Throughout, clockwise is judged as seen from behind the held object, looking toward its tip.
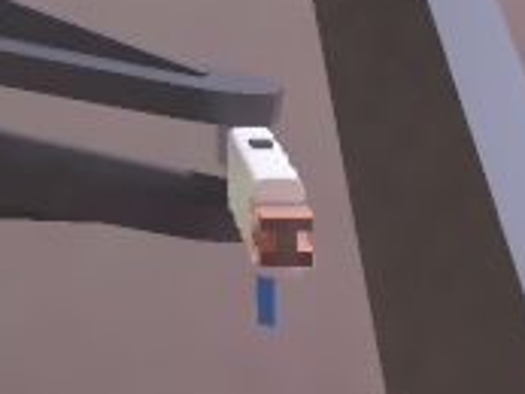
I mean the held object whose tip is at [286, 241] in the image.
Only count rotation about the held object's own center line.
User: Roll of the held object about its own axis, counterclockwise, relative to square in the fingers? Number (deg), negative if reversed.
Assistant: -9
